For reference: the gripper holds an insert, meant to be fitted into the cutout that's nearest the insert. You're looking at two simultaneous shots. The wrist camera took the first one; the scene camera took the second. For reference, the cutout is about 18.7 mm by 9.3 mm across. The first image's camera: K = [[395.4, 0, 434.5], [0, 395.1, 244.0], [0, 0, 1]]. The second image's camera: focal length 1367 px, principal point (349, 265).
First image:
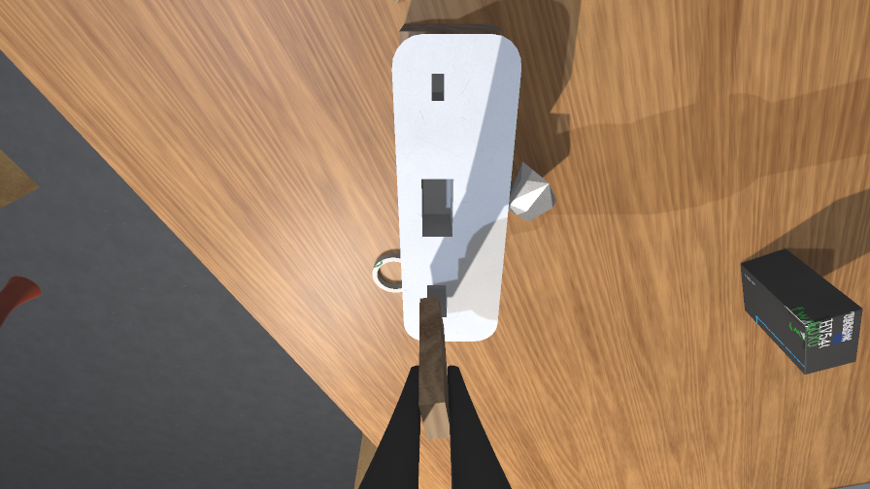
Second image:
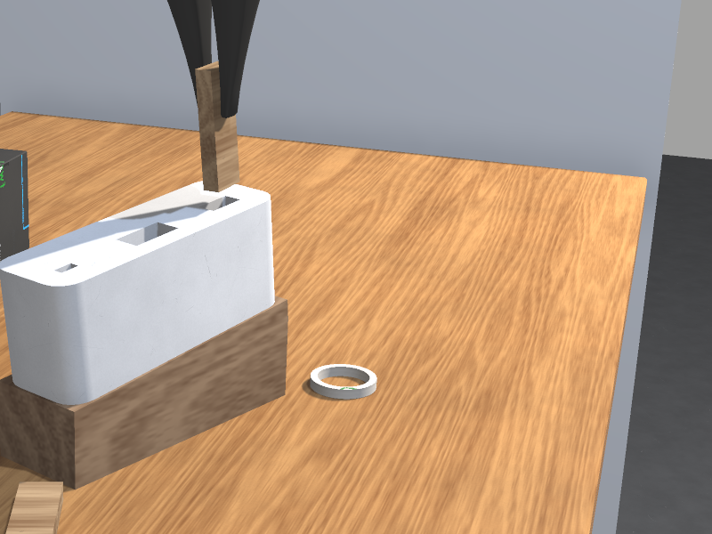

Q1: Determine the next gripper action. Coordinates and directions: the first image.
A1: Twist the insert 8° clockwise, as seen from its rear end. Shift the insert 2.4 mm to the right. Then push it straight in.
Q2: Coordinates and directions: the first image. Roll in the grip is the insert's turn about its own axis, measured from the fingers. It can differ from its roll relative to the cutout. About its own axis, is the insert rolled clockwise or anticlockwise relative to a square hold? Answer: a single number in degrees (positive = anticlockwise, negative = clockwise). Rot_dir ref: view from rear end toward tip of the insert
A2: 8
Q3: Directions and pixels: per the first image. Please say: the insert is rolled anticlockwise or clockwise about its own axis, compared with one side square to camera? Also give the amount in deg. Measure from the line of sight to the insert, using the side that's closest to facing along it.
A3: anticlockwise, 7°
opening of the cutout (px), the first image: (437, 301)
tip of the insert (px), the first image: (432, 312)
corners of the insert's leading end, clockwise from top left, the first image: (419, 298), (438, 296), (443, 326), (426, 328)
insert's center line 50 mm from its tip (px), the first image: (435, 404)
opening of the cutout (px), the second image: (219, 203)
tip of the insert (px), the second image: (221, 186)
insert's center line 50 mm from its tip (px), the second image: (215, 80)
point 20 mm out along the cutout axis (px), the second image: (217, 162)
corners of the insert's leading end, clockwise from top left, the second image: (203, 190), (224, 179), (239, 181), (218, 192)
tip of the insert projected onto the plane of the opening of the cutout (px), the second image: (222, 204)
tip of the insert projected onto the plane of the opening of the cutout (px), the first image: (432, 300)
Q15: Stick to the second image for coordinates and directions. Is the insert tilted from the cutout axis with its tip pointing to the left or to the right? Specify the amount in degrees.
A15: right, 1°
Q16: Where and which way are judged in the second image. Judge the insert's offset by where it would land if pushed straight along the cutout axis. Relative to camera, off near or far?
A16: Near
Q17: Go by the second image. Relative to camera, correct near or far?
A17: Far
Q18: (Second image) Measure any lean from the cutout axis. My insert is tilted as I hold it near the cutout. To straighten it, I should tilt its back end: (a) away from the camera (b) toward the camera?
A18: b
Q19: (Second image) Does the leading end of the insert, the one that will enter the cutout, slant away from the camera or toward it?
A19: toward
